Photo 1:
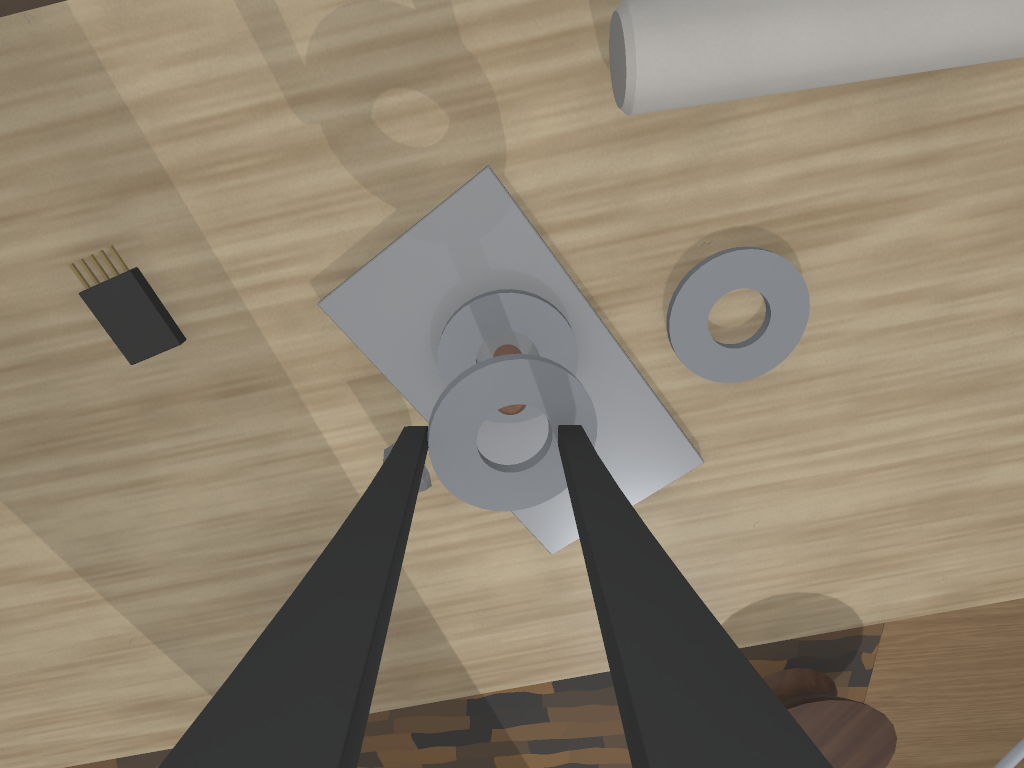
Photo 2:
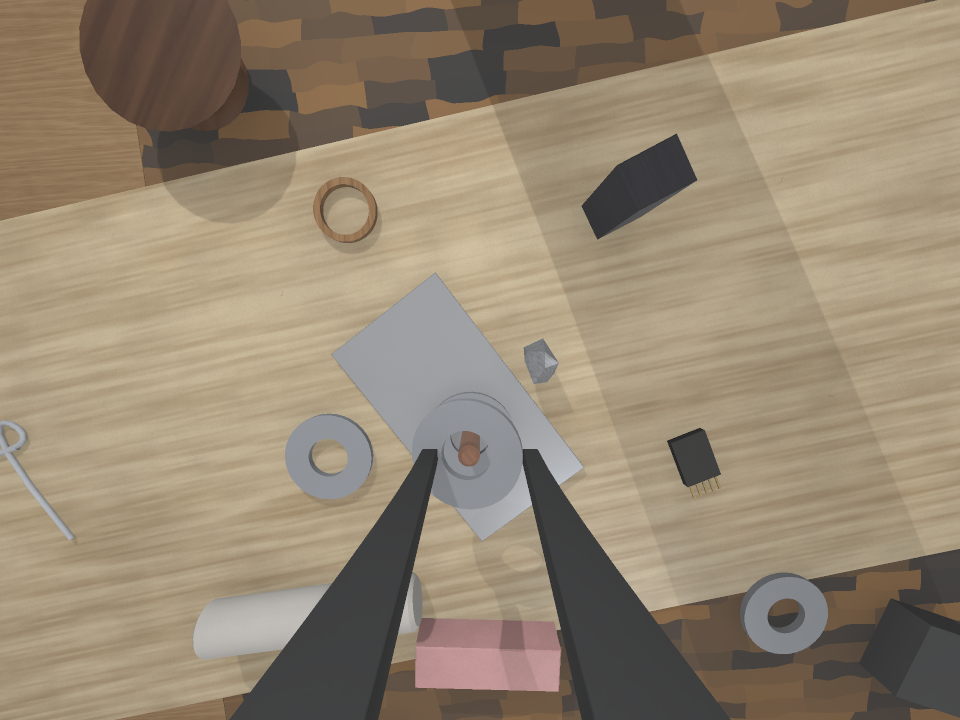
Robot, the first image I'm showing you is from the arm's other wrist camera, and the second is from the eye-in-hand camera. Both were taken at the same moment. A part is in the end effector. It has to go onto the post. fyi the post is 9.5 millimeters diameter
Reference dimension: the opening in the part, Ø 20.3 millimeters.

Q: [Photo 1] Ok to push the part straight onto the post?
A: Not yet. Swing the part's tail end 10 degrees to the left, pivoting on its leading end. Move the part 5.0 mm nearer to the camera. Then slide it straight on.
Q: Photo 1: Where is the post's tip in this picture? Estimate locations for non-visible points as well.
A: (510, 402)
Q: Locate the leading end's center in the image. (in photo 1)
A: (512, 432)
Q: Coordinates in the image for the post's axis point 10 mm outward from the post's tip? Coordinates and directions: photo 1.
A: (511, 419)
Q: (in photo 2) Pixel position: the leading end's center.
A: (467, 452)
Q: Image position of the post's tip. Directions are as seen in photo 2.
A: (468, 457)
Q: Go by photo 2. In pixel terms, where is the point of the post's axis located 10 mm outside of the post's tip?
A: (468, 465)
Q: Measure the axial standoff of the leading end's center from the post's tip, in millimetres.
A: 7.7
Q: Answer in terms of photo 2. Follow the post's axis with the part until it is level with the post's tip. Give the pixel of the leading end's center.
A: (468, 446)
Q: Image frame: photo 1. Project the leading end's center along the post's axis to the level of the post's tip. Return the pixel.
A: (511, 418)
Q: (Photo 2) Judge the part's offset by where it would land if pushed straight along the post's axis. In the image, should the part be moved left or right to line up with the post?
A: Right
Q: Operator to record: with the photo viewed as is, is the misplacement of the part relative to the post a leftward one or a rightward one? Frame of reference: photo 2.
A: Leftward
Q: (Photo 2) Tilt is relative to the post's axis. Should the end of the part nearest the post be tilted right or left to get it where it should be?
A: left
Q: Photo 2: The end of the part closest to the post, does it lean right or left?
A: It leans right.
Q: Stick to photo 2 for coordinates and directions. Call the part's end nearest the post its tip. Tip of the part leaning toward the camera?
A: Yes
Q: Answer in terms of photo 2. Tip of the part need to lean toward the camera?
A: No
